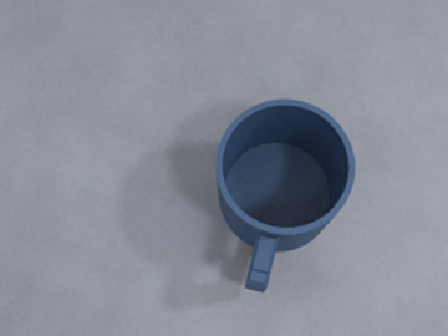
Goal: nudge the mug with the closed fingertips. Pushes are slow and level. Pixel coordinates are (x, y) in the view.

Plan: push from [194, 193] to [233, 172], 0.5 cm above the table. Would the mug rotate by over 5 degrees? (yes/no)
yes

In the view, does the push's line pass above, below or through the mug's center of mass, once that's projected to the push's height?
Above it

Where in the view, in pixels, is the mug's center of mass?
[277, 192]

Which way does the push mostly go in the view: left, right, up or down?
right
